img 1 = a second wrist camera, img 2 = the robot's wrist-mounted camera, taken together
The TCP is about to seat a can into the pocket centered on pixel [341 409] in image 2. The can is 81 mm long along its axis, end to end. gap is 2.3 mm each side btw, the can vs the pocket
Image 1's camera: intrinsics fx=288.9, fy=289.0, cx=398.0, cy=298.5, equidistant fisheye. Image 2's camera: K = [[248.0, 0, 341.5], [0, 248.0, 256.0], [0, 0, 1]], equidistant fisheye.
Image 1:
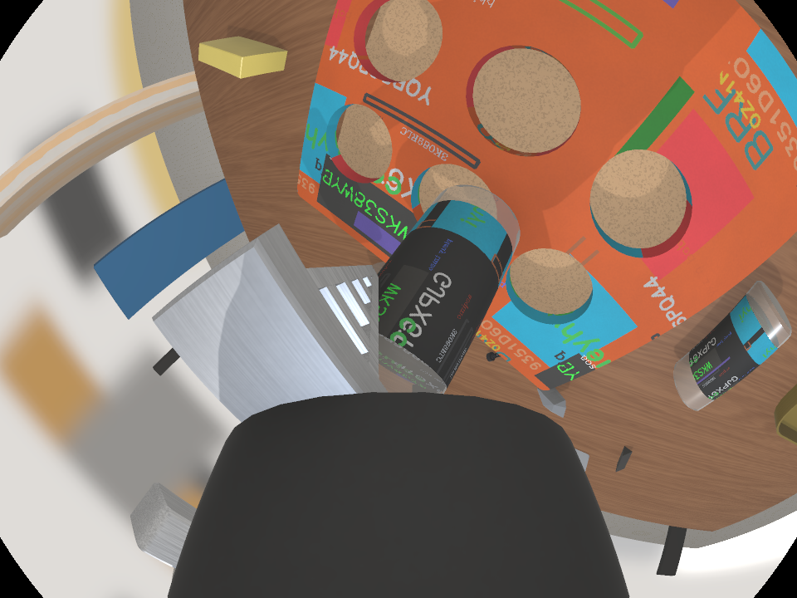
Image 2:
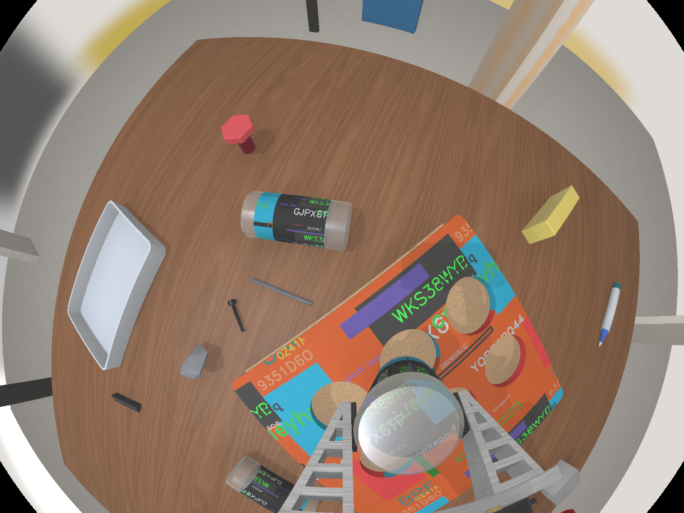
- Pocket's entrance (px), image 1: (548, 289)
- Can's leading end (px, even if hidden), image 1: (477, 221)
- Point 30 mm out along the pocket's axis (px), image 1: (534, 335)
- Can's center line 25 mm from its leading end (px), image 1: (451, 264)
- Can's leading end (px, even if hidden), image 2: (404, 383)
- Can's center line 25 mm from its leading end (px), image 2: (405, 392)
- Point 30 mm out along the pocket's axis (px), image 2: (341, 431)
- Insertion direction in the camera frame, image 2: [0.00, 0.16, 0.99]
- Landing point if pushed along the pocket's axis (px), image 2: (402, 379)
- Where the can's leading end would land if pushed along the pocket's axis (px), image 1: (482, 214)

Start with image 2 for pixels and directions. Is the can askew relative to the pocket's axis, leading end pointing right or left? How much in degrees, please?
10° right

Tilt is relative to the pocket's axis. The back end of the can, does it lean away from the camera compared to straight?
No

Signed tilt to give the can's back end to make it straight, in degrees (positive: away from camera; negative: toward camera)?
+11°

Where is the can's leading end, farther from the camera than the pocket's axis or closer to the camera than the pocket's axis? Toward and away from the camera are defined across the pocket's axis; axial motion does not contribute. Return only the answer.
Closer
